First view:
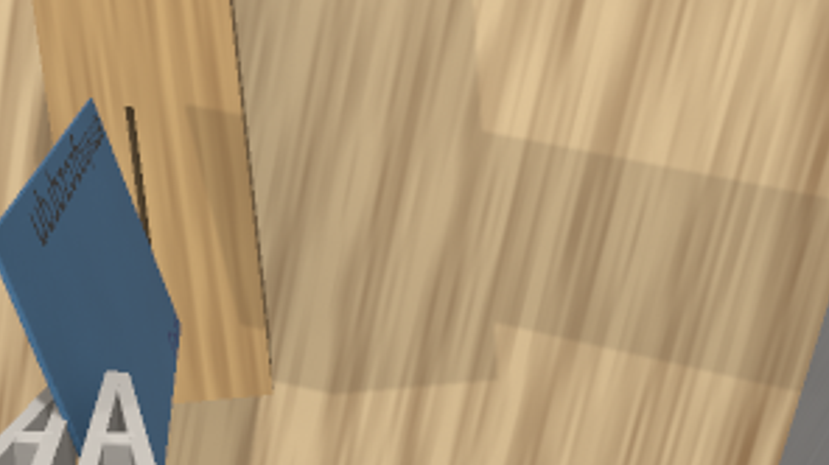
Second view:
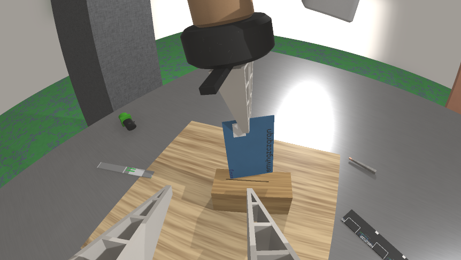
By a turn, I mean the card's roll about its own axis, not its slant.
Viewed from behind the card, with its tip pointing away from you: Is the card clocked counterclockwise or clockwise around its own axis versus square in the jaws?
Counterclockwise
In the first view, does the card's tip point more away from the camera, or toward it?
Away
